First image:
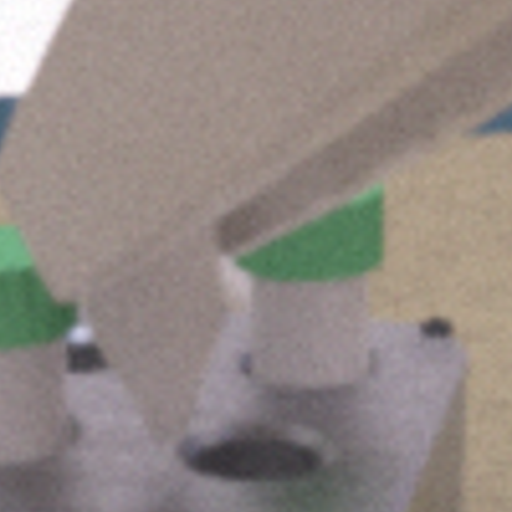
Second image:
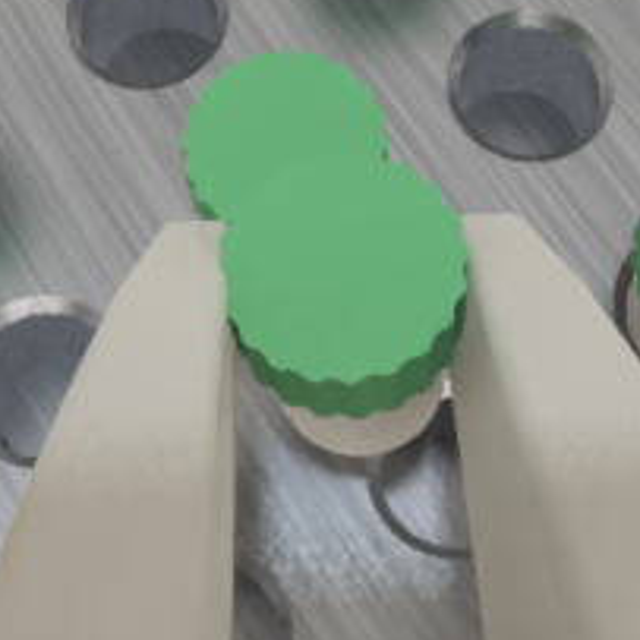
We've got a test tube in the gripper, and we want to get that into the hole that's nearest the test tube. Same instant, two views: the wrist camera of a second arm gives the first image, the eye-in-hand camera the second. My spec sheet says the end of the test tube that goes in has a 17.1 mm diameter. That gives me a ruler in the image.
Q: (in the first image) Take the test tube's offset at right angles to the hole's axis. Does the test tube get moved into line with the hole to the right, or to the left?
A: right

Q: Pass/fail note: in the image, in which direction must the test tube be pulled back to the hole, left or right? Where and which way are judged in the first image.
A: Right

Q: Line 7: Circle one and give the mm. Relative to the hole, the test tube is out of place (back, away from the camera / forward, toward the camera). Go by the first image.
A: Forward, toward the camera, 3.0 mm

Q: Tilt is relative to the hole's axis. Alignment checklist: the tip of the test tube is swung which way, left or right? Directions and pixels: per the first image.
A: right

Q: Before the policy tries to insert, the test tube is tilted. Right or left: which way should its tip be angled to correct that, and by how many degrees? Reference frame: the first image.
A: Left, 4 degrees
